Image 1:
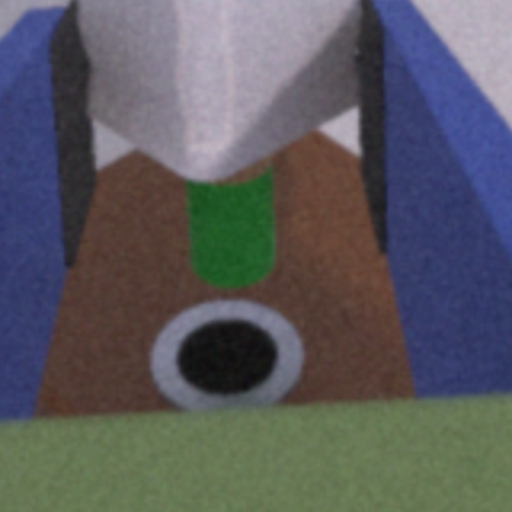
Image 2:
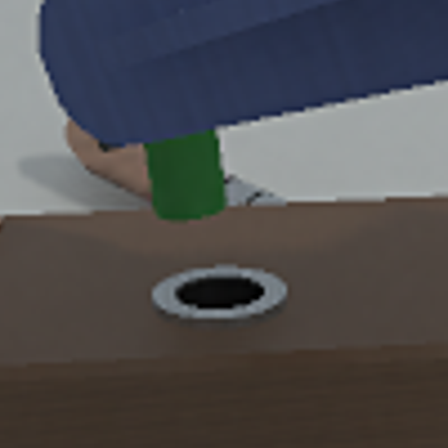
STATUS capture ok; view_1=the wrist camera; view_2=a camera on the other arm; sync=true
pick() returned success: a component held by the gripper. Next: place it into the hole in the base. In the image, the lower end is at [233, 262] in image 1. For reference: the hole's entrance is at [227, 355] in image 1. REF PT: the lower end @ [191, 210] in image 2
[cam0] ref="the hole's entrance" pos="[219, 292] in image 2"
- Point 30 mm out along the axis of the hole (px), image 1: [216, 110]
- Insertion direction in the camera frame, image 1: [-0.02, 0.80, 0.59]
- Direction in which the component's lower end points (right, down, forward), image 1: [0.00, 0.87, 0.50]
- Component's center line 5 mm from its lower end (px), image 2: [184, 165]
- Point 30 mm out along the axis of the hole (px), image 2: [207, 17]
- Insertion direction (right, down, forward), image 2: [0.02, 0.91, 0.41]
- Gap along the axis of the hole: 8.2 mm
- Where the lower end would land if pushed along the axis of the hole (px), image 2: [194, 281]
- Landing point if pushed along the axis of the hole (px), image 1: [236, 322]
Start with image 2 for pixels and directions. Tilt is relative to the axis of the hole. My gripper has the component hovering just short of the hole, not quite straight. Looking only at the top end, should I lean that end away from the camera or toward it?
Toward the camera.
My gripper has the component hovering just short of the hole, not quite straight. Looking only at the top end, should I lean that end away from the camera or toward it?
Toward the camera.
